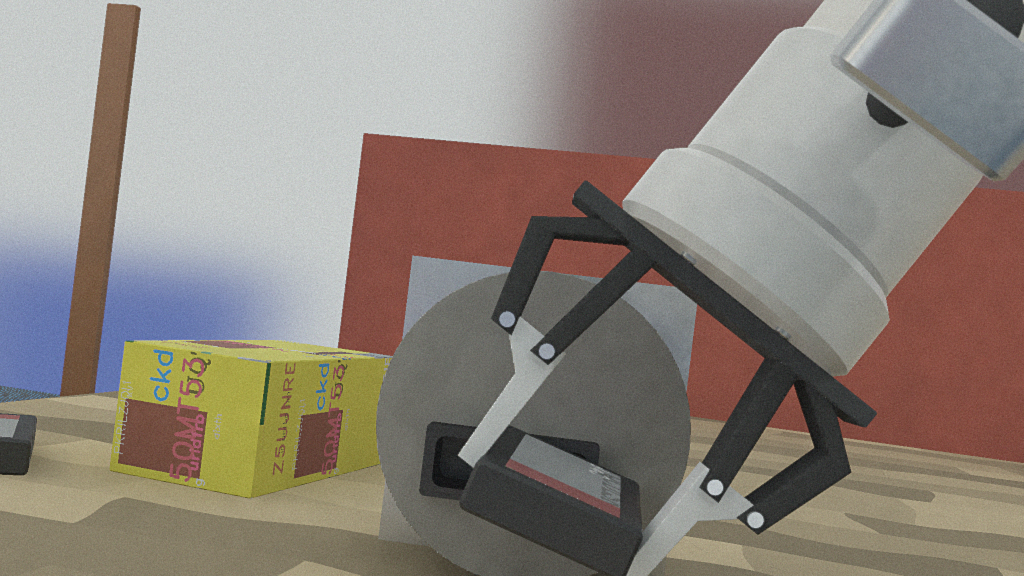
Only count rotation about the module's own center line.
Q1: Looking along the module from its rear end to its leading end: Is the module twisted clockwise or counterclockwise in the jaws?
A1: counterclockwise
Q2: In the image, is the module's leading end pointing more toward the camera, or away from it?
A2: away
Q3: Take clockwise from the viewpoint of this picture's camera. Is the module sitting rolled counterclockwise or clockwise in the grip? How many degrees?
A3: counterclockwise, 15°
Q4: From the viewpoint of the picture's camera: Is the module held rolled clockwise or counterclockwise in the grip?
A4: counterclockwise
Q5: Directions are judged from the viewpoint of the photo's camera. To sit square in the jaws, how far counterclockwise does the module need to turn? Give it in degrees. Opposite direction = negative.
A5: -15
